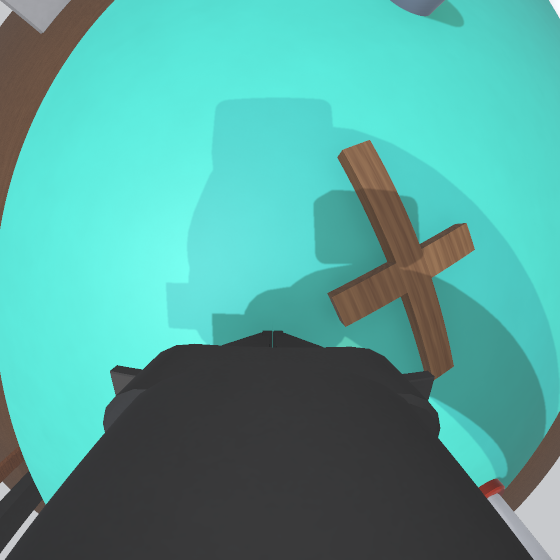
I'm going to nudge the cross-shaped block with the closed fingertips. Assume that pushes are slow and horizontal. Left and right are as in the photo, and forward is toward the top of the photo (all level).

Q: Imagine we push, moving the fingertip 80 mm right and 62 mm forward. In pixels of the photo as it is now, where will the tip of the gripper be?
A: (413, 233)

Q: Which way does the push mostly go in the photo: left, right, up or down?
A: right

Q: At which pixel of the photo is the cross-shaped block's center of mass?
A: (409, 269)

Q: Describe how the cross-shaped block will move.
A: It slides, and turns clockwise by about 35° (seen from above).
